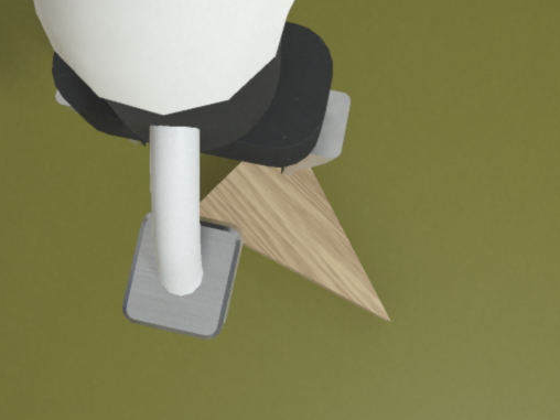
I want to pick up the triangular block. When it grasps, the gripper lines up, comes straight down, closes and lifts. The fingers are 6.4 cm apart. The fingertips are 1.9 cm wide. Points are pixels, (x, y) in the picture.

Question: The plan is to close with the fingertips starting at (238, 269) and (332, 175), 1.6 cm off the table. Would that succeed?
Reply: Yes
